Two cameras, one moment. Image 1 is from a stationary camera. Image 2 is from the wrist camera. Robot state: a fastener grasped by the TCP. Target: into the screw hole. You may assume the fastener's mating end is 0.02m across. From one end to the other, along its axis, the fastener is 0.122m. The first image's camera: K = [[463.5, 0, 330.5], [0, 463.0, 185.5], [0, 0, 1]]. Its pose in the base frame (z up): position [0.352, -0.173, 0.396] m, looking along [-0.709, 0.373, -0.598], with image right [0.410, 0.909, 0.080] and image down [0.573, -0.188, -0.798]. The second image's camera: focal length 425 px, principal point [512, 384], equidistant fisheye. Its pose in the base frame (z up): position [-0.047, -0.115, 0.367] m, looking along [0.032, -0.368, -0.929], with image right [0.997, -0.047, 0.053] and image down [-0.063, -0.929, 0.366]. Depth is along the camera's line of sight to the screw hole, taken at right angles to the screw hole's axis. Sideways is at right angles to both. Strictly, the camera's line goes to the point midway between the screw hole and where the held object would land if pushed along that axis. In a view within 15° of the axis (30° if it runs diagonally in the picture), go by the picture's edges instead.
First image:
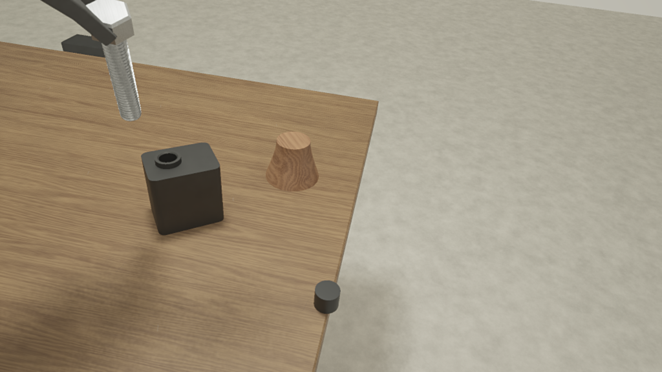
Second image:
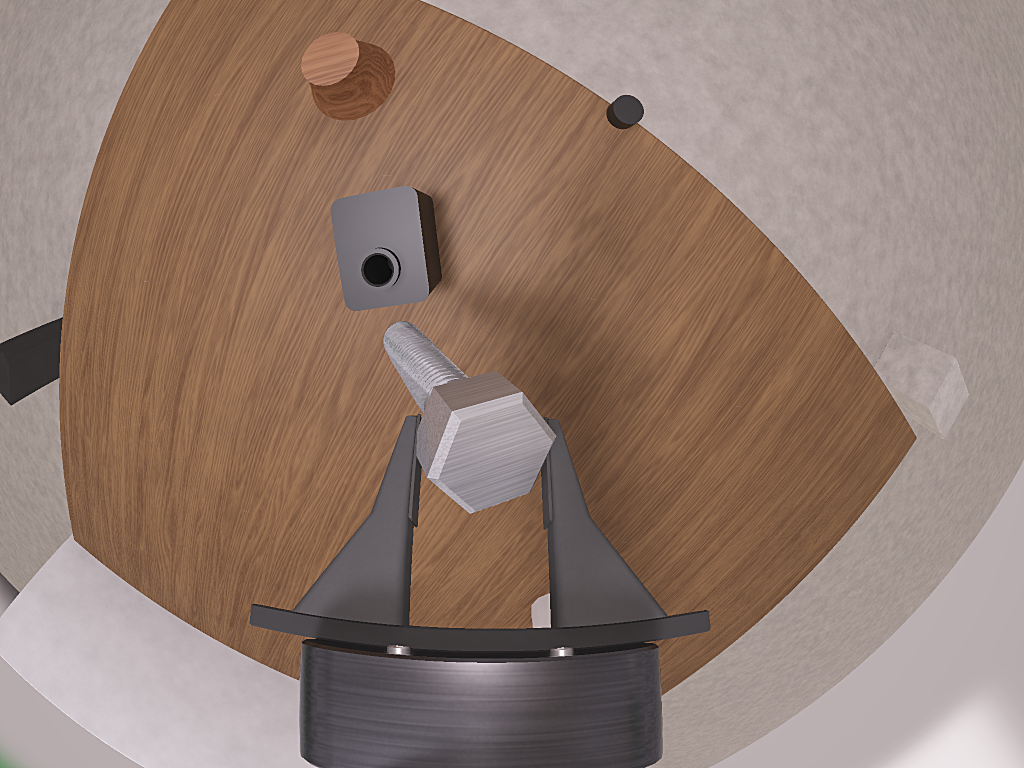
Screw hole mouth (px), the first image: [167, 157]
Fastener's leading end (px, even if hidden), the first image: [131, 114]
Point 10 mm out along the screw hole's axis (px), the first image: [166, 149]
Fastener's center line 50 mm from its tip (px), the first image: [122, 77]
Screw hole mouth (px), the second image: [377, 270]
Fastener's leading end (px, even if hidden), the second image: [401, 339]
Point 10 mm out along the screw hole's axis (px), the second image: [373, 271]
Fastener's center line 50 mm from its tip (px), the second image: [425, 370]
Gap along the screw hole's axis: 74.8 mm
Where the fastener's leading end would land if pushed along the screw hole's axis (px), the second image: [423, 309]
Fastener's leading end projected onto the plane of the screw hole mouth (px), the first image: [143, 175]
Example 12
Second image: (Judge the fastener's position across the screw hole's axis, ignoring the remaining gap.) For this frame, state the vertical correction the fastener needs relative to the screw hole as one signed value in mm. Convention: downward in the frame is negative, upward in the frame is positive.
+28.5 mm
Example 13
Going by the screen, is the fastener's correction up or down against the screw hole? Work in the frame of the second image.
The correction is up on the screen.
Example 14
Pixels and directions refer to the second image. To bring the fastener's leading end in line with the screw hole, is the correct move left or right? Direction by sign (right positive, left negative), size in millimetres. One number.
-30.0
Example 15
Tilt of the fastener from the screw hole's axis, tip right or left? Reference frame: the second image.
Left
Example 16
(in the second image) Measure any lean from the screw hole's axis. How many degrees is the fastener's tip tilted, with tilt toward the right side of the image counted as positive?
-22°
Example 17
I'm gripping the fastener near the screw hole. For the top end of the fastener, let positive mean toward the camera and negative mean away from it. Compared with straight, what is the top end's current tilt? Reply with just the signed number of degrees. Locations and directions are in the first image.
22
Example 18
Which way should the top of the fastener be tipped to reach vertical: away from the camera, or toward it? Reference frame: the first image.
away
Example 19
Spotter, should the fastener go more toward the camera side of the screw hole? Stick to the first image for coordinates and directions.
No
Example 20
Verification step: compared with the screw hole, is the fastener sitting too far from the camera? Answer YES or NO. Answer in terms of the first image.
NO
